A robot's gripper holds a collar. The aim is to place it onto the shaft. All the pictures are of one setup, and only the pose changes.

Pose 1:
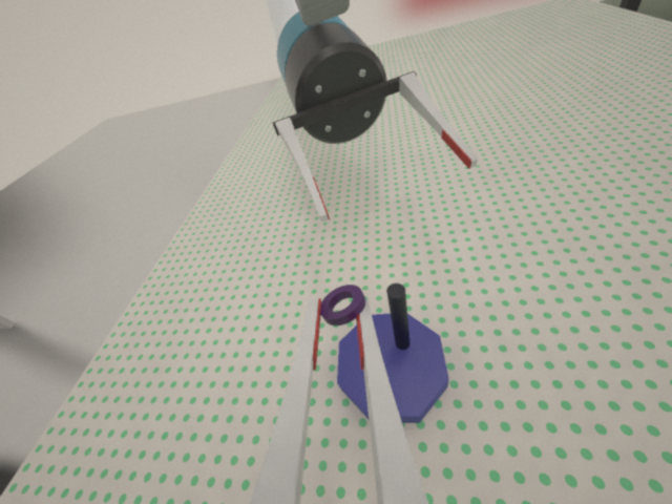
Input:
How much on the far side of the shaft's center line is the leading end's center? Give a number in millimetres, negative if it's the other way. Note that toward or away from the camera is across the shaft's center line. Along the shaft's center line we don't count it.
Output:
-20.5

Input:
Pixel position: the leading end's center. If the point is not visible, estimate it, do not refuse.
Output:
x=344, y=307

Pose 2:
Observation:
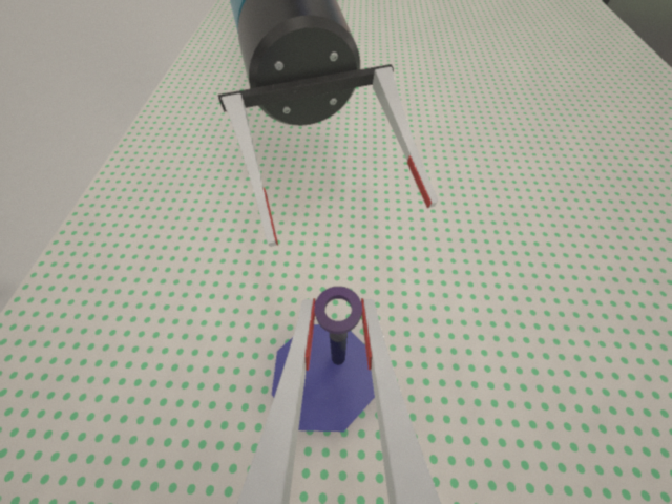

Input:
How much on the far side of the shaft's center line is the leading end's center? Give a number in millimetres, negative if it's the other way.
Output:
-1.6

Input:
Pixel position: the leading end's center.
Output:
x=338, y=311
